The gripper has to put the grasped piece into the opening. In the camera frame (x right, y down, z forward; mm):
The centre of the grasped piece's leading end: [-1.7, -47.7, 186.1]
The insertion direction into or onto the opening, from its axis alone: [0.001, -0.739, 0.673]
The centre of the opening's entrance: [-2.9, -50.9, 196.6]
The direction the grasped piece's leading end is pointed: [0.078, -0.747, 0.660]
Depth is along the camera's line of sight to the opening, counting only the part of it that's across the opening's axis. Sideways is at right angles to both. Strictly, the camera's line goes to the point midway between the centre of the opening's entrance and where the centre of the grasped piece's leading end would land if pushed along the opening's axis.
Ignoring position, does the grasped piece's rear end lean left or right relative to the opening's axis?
left
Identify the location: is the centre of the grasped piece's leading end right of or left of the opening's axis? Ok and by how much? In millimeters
right, 1 mm
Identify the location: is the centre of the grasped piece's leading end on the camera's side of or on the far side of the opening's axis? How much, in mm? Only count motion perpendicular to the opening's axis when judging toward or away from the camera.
camera's side, 6 mm
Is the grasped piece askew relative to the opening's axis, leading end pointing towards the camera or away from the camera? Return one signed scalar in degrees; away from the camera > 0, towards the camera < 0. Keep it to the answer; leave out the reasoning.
-1
